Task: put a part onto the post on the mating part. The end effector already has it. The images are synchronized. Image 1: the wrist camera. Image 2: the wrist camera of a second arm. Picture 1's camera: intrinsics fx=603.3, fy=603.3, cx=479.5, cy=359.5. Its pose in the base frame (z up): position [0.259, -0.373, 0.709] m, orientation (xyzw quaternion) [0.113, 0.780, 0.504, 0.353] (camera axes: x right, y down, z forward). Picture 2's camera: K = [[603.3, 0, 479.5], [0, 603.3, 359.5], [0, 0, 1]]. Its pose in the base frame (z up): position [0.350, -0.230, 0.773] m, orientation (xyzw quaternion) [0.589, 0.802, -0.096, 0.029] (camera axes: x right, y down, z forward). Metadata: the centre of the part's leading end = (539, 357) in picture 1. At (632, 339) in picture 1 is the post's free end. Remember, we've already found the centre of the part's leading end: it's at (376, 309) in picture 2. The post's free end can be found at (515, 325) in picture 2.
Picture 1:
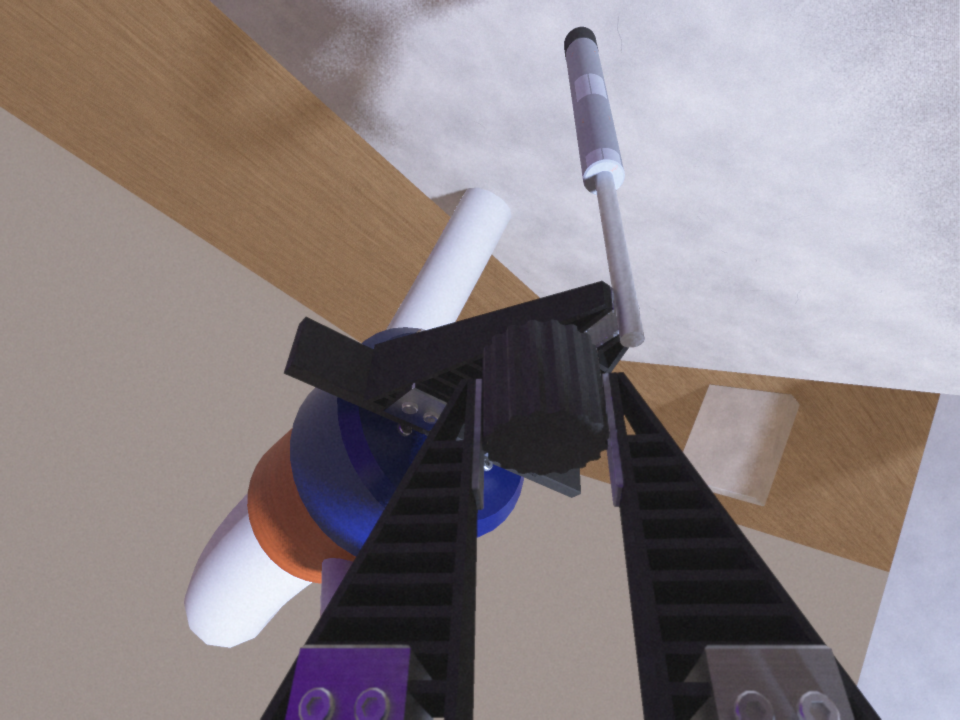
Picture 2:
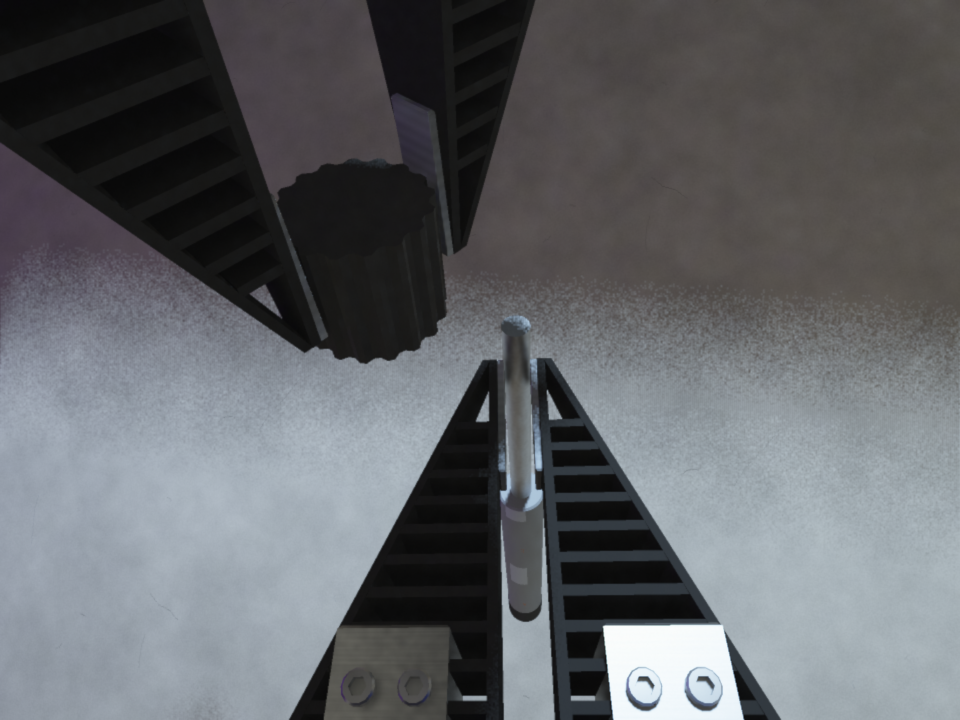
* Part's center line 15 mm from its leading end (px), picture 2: (361, 243)

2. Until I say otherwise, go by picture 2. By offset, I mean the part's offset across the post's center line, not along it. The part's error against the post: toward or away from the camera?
Toward

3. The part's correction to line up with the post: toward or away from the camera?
Away

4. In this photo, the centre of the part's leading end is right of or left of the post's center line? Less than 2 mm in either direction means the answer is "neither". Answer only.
Left

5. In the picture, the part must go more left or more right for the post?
More right
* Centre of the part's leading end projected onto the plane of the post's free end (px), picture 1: (537, 312)
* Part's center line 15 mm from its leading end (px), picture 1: (543, 413)

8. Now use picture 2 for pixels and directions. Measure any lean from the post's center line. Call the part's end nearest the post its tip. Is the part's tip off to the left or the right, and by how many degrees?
The left, 2°
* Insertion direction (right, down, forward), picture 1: [0.03, -0.77, 0.64]
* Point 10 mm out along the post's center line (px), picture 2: (514, 290)
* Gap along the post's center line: 14 mm
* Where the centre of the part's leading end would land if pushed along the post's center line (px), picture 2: (390, 360)
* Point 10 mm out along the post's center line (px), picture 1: (638, 370)

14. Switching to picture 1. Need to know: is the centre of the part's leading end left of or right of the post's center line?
Left
